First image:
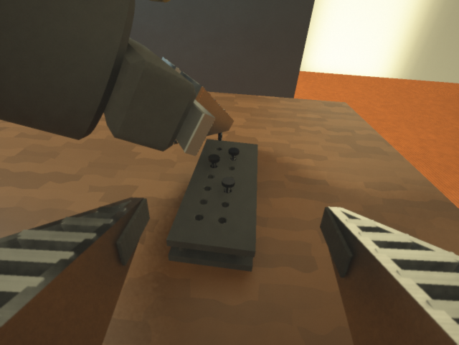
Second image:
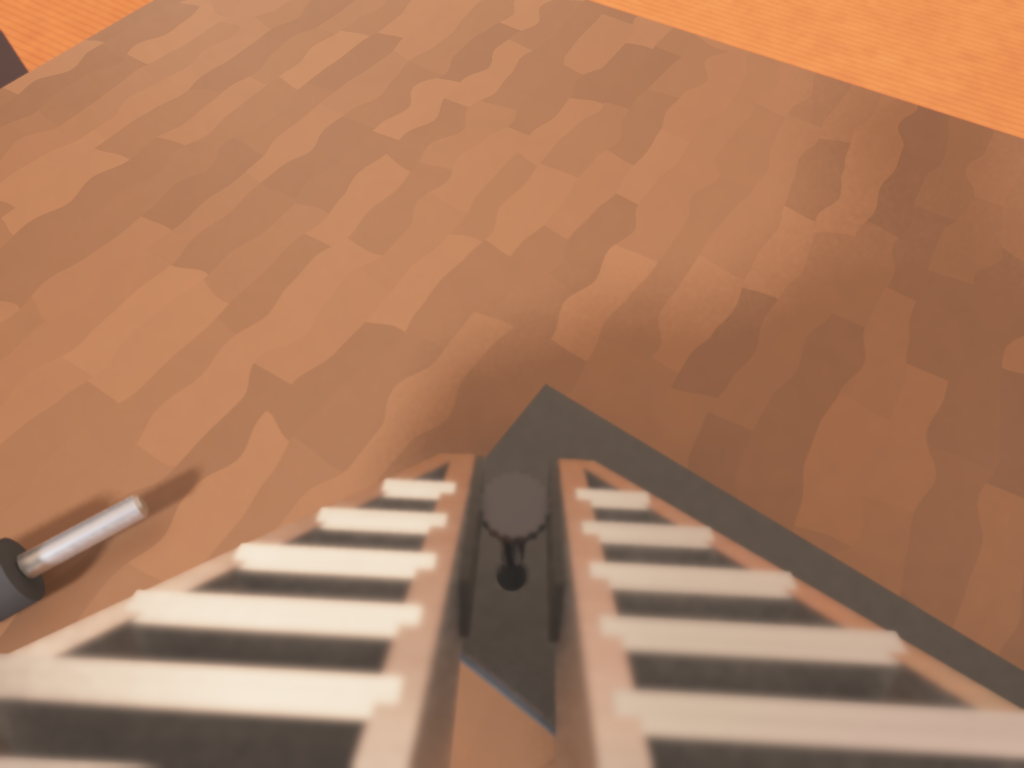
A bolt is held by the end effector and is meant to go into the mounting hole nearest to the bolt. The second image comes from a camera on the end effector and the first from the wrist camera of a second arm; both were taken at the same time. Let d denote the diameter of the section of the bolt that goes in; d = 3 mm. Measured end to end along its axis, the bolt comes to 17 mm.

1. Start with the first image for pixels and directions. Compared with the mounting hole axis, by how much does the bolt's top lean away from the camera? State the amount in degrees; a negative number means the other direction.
0
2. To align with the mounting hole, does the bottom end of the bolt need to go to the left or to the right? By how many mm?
left, 0.4 mm
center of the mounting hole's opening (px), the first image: (218, 148)
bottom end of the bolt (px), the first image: (219, 139)
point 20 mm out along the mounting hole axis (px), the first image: (220, 122)
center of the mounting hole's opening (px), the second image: (511, 575)
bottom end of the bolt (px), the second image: (512, 555)
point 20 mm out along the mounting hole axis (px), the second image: (514, 522)
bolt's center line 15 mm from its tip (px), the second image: (514, 510)
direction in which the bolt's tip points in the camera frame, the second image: [0.00, 0.54, 0.84]
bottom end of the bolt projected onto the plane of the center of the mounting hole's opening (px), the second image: (511, 571)
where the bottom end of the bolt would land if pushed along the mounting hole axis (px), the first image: (219, 148)
